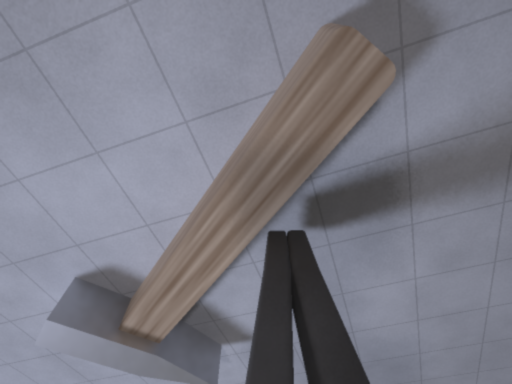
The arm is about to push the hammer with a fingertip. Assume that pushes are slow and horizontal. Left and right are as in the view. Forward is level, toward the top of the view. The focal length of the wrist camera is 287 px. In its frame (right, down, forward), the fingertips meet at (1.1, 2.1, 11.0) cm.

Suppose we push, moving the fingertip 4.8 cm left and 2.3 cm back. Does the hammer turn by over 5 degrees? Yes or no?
Yes
